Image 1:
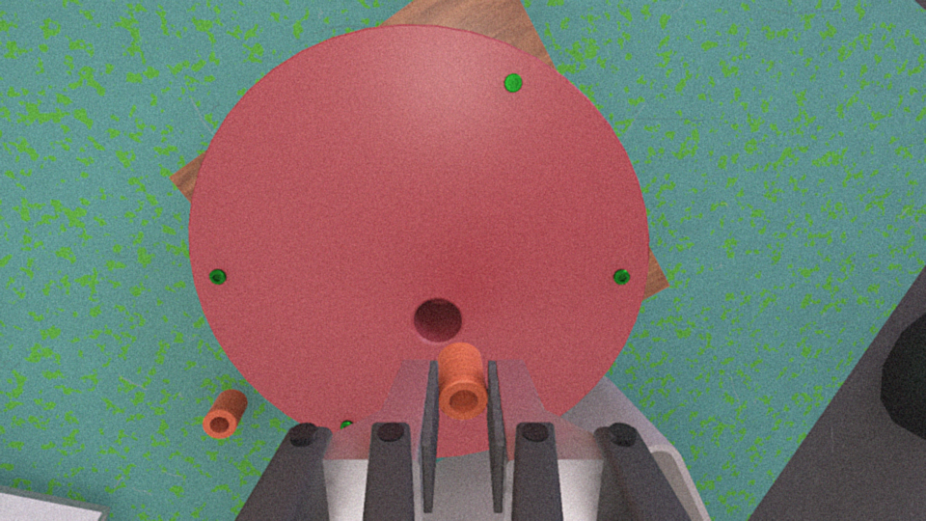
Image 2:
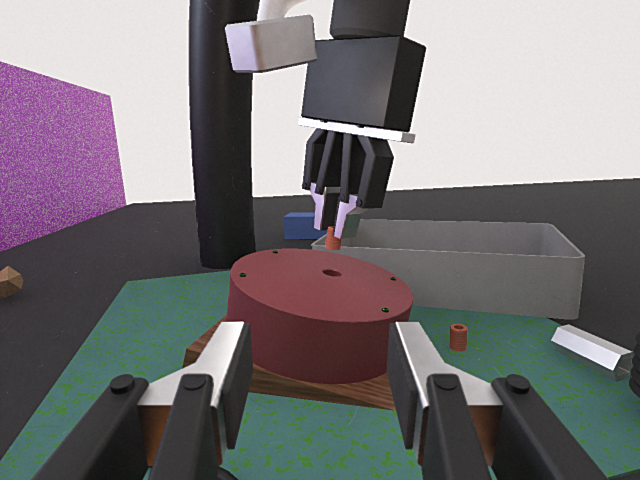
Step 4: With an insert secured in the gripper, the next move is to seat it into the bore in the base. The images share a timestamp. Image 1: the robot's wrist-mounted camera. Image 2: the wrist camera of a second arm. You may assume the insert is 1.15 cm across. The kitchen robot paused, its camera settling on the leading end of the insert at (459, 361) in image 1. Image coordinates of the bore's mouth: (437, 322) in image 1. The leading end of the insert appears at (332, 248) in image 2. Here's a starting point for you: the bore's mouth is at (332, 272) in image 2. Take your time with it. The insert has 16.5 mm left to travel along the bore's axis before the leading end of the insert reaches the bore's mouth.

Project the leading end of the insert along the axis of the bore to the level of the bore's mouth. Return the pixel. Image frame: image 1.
(459, 330)

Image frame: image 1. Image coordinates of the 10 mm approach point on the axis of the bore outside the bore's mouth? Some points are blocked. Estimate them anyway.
(436, 339)

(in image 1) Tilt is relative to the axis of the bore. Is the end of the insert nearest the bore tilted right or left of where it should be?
left

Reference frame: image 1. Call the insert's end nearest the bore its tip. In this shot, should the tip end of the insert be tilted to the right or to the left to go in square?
It should be tilted to the right.

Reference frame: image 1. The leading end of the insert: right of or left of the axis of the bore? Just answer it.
Right

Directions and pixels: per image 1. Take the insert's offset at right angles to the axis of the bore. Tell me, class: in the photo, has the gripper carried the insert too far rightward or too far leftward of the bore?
It has carried it too far rightward.

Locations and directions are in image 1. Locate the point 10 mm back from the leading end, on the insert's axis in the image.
(462, 385)

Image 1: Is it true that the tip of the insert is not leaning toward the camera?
No

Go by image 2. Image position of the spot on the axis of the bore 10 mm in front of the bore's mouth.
(334, 259)

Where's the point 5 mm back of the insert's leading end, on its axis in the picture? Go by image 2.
(333, 241)

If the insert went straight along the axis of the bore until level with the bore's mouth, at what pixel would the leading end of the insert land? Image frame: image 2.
(329, 269)

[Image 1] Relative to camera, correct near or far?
Near

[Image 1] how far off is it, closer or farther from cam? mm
farther, 2 mm

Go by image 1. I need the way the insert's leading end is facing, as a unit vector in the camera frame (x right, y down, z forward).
[-0.07, -0.41, 0.91]

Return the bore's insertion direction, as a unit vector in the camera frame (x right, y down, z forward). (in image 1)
[0.00, -0.34, 0.94]

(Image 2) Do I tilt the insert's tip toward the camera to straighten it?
No.

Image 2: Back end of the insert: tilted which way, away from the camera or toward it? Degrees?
Away from the camera, 6°
